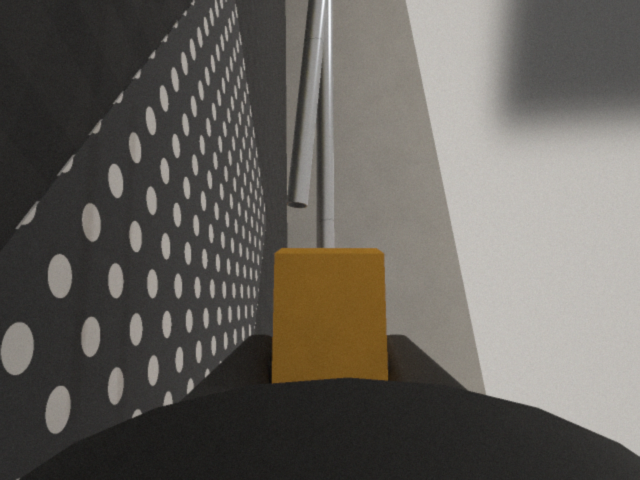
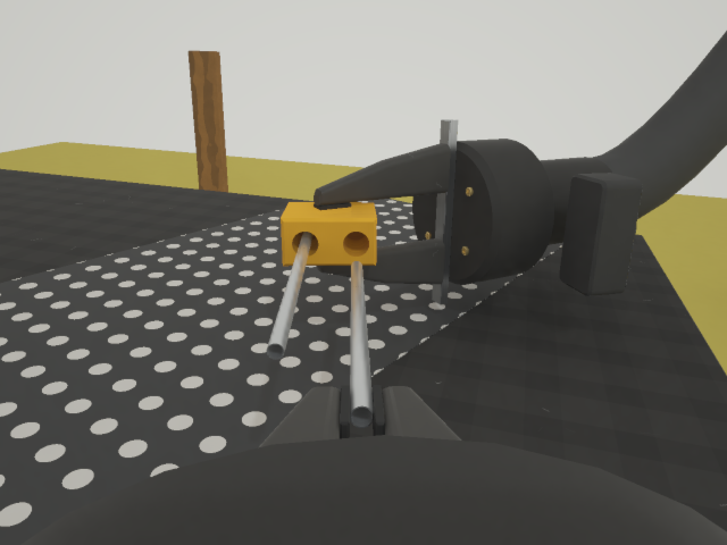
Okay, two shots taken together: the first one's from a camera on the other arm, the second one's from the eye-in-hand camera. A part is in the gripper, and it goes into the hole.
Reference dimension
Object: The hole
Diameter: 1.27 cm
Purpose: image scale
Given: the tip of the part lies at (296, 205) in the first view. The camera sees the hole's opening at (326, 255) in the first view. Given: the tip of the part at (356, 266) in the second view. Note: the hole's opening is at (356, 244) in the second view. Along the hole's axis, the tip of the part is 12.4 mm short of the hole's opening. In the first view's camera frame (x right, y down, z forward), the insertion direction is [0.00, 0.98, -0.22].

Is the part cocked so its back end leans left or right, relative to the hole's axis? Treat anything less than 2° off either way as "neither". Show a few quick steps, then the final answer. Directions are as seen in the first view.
Leading end at (296, 205)
50 mm back along its center line: (315, 26)
If it were straight, that would be at (298, 25)
The difference has a component of 16.6 px right
At about 3.74 px/mm, that's 16.6 / 3.74 = 4.4 mm
Its back end leans asin(4.4 / 50) = 5° that way, so its leading end points left
Answer: right
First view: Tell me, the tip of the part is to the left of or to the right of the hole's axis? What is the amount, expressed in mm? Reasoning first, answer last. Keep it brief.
Leading end at (296, 205), hole at (326, 255)
Gap along the axis ≈ 12.4 mm
Pushed straight in, it lands at (296, 255)
Its miss has a component of 30.1 px left
Scale that way ≈ 4.18 px/mm
Offset = 30.1 / 4.18 = 7.2 mm
Answer: left, 7.2 mm
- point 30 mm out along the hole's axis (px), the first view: (326, 138)
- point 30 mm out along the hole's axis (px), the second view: (356, 263)
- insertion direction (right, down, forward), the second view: [-0.02, -0.32, 0.95]
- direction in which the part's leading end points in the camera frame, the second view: [-0.02, -0.24, 0.97]
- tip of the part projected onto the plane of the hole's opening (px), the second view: (356, 258)
